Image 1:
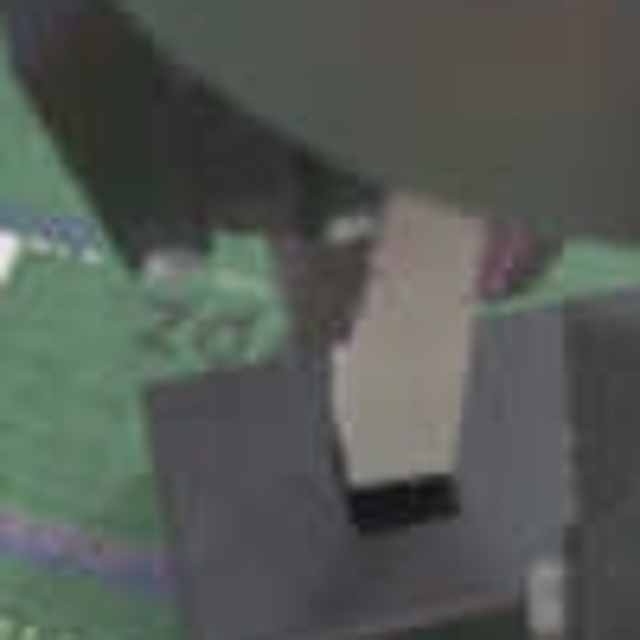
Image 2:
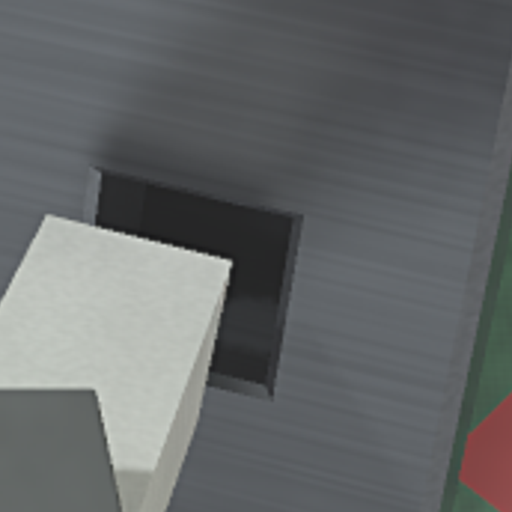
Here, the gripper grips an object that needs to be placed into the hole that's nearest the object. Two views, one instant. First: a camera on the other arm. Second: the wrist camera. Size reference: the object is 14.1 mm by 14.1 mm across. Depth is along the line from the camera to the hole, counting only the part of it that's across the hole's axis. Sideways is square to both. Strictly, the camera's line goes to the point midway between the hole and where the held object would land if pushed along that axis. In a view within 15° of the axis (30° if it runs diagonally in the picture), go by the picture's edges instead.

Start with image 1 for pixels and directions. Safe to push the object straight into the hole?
Not yet. Tilt the object's back end 2 deg left and 3 deg farther from the camera, pivoting on its tip. Turn it 3 deg counterclockwise, as seen from its back end. Move the object 0.27 cm closer to the camera. Then guide it straight in.

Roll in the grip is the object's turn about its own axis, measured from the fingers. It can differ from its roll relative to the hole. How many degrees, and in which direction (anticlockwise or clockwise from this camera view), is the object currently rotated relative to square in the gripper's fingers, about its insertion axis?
7°, clockwise

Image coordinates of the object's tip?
(392, 432)

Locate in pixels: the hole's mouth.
(396, 475)

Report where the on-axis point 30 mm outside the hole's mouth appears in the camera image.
(394, 360)

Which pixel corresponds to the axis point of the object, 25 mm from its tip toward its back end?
(398, 339)

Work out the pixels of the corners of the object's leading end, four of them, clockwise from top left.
(332, 394), (433, 380), (453, 470), (350, 485)

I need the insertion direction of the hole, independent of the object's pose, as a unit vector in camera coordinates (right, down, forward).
[-0.04, 0.61, 0.79]

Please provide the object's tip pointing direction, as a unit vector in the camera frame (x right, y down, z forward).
[-0.09, 0.57, 0.81]

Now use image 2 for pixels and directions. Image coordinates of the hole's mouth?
(181, 284)

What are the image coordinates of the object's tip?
(122, 319)

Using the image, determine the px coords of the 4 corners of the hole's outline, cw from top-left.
(98, 177), (291, 222), (263, 390), (76, 344)

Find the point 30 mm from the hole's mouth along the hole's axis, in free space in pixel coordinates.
(77, 484)

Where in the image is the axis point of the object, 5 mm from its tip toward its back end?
(109, 350)

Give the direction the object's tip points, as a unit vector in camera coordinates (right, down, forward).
[0.30, -0.39, 0.87]

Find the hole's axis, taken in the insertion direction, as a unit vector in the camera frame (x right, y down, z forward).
[0.36, -0.40, 0.84]

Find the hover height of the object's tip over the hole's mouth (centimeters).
0.75

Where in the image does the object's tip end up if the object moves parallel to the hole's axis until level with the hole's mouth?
(146, 274)

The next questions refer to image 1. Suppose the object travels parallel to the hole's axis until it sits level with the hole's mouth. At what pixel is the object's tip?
(393, 458)

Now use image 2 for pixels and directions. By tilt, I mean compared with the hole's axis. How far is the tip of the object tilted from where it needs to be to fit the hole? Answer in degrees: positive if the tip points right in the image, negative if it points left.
-3°
